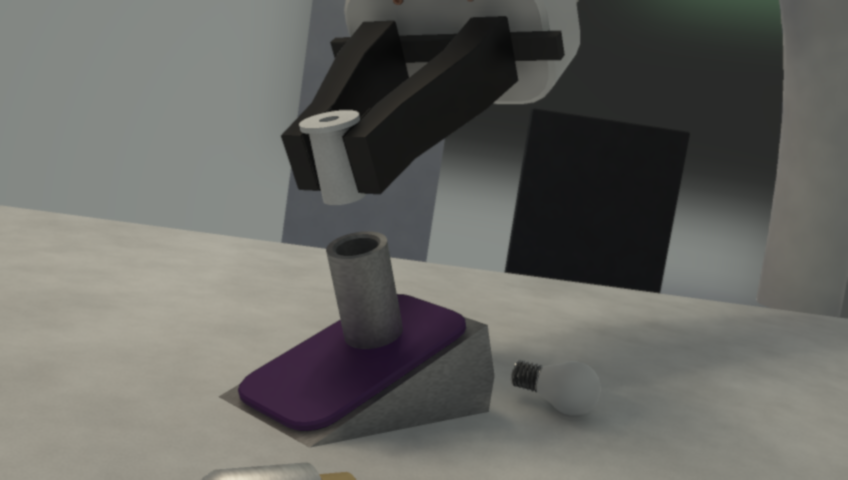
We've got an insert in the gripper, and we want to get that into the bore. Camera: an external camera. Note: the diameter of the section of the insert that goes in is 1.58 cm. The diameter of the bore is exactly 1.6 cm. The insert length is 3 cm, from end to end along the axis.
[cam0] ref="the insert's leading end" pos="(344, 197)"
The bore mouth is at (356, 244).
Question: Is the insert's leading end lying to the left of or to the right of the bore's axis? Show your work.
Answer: Leading end at (344, 197), bore at (356, 244)
Gap along the axis ≈ 18.5 mm
Pushed straight in, it lands at (353, 242)
Its miss has a component of 2.4 px left
Scale that way ≈ 2.7 px/mm
Offset = 2.4 / 2.7 = 0.9 mm
So: Left
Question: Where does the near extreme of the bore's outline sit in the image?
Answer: (358, 253)
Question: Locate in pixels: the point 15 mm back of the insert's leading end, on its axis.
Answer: (336, 158)
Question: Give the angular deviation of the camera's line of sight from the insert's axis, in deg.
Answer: 72 degrees
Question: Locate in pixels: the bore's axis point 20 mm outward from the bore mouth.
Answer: (346, 195)
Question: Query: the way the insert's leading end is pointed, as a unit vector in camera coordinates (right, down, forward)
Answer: [0.16, 0.92, 0.37]
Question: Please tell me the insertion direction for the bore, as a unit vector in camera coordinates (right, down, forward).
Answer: [0.14, 0.90, 0.42]
